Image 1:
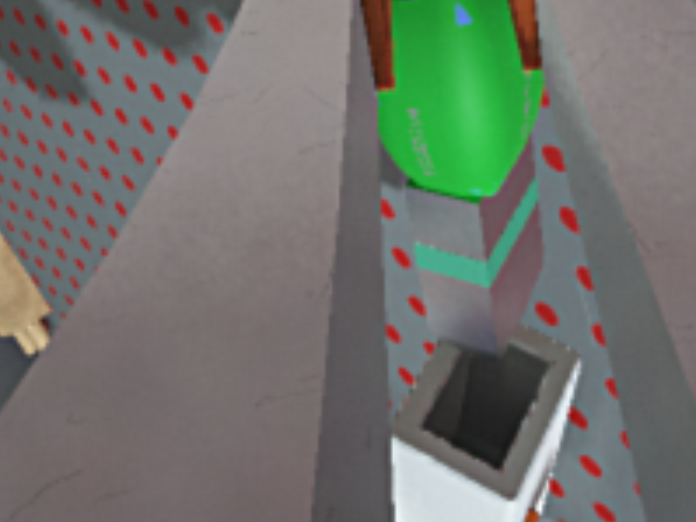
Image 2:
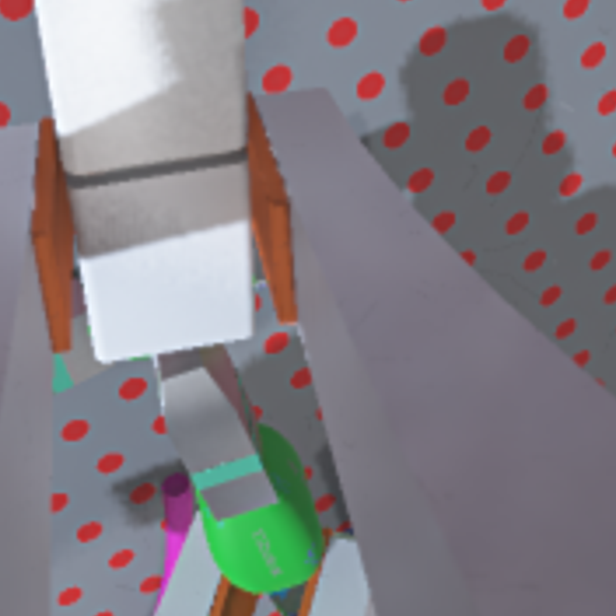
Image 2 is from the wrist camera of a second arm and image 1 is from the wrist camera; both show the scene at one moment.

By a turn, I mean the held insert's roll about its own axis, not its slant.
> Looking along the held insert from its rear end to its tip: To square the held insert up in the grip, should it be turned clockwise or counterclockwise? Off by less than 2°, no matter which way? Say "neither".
Counterclockwise
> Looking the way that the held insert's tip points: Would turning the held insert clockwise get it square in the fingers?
No
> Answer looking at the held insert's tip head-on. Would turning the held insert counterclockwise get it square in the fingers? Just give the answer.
No
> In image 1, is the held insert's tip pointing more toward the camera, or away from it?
Away
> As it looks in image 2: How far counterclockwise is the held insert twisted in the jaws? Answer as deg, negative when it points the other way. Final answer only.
30
